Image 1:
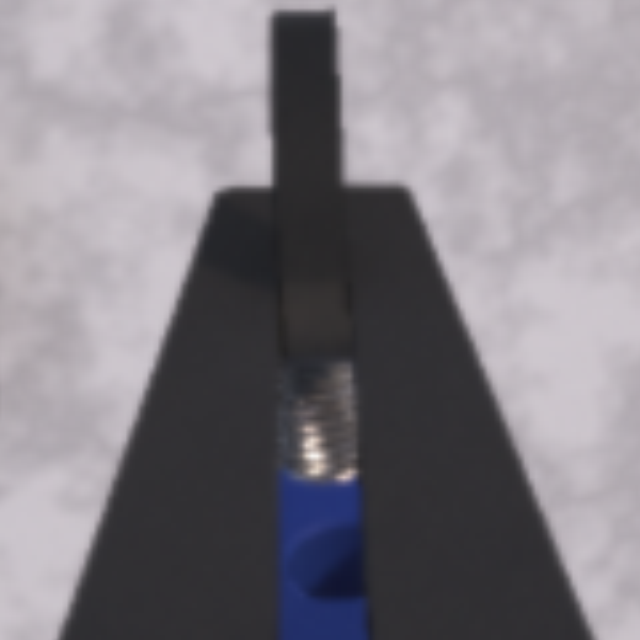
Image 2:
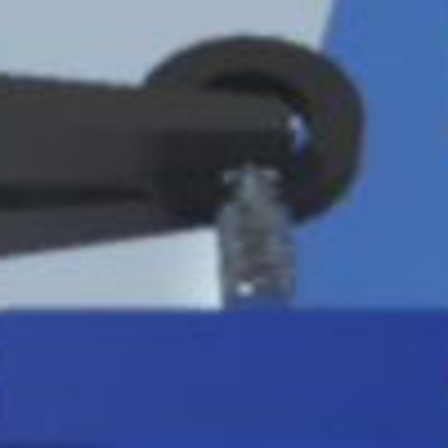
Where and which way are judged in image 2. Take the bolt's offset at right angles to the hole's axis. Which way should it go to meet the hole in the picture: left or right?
Left
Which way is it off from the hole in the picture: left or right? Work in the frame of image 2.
Right
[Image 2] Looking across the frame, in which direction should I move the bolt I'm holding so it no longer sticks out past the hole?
To the left.
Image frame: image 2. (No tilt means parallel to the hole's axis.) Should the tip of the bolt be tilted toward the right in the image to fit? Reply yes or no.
no
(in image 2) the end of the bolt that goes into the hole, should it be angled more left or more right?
left
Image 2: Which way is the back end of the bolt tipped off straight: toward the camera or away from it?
The back end is tipped toward the camera.
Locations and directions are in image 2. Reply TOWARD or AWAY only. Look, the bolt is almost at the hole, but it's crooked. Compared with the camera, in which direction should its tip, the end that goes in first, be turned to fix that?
TOWARD
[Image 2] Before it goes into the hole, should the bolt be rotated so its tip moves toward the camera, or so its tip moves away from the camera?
It should be rotated so its tip moves toward the camera.
